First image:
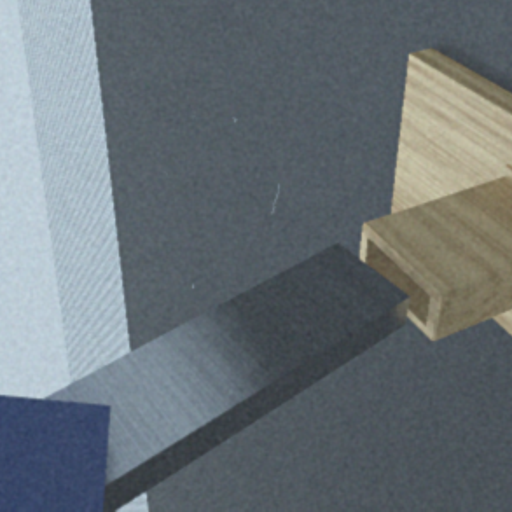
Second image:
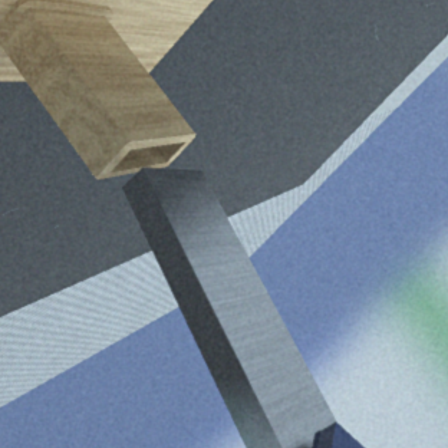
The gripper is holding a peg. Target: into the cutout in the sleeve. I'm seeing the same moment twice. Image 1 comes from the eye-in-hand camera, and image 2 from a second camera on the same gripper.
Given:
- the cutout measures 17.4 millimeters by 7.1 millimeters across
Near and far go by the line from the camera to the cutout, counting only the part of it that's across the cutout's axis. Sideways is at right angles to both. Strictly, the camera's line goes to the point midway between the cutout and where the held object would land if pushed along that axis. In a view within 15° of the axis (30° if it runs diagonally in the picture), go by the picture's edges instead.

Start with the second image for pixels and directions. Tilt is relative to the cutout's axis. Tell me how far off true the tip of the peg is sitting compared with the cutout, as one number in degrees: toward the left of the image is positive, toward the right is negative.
-8°
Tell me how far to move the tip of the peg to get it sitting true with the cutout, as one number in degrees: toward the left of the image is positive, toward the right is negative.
8°
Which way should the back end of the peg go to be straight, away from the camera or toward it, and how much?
Away from the camera, 8 degrees.
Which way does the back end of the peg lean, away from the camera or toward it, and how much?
Toward the camera, 8 degrees.
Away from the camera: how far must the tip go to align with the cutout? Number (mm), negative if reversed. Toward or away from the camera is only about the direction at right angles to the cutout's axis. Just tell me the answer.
-1.1
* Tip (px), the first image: (370, 282)
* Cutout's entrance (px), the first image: (395, 280)
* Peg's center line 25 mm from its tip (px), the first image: (270, 340)
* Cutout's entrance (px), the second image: (150, 156)
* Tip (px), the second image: (163, 178)
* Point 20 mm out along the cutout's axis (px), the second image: (205, 231)
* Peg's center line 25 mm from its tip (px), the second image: (216, 281)
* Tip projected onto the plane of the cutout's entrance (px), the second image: (149, 159)
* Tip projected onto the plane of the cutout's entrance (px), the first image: (393, 273)
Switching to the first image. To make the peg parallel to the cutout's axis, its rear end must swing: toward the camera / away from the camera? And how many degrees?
9 deg away
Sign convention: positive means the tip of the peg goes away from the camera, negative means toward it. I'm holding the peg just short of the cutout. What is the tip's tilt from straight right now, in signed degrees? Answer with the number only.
9
